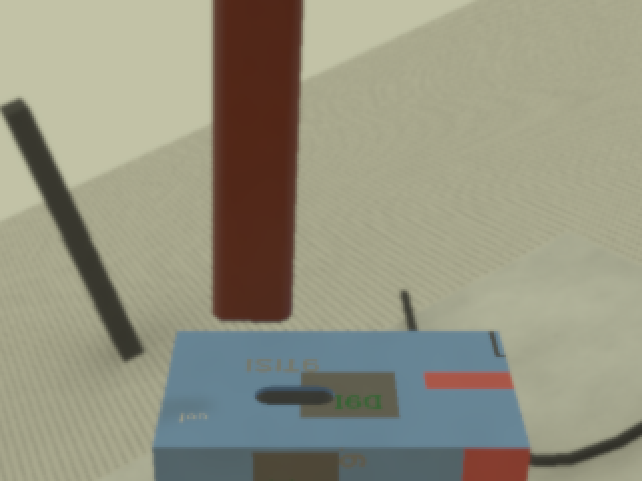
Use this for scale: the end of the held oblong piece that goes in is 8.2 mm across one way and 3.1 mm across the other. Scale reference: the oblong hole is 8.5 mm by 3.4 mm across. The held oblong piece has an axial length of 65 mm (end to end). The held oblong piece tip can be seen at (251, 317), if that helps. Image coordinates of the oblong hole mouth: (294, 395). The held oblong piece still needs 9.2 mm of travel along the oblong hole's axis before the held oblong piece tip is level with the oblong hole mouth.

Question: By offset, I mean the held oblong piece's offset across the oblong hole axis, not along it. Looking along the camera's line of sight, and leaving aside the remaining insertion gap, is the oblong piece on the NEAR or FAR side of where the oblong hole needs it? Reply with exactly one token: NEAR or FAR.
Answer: FAR

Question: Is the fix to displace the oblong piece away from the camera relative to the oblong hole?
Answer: No

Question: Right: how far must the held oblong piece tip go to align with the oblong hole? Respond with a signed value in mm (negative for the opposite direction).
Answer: 4.3

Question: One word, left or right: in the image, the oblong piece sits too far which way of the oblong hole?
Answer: left

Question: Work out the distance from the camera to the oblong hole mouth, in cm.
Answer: 12.4 cm

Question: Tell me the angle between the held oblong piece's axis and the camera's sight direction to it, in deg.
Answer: 59

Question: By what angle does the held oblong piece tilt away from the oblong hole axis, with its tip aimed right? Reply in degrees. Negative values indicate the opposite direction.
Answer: -2

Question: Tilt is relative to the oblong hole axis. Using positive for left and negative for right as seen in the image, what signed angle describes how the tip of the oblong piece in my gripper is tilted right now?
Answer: 2°

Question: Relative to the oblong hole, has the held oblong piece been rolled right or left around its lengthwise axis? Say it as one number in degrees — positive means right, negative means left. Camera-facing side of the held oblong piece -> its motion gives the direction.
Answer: 2

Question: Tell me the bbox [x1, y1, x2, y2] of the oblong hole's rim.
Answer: [254, 386, 334, 404]

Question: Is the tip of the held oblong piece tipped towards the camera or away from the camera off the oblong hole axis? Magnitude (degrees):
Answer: 0°

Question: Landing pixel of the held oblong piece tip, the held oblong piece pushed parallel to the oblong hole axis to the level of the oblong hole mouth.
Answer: (253, 391)
